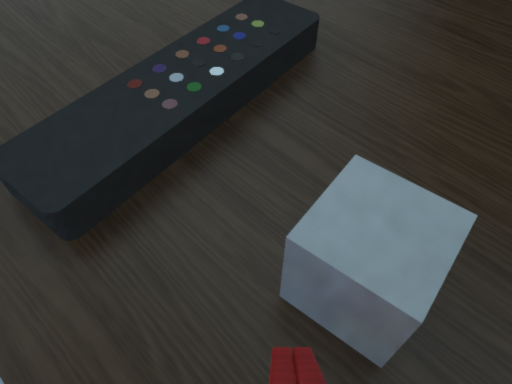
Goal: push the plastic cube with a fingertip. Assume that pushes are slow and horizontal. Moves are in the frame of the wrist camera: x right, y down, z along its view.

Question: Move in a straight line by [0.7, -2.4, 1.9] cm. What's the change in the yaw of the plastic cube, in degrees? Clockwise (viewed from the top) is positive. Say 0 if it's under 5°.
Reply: 22

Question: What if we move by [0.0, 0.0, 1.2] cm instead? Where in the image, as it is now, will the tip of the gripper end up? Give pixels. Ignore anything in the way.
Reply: [288, 357]

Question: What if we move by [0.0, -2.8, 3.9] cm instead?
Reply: [282, 254]
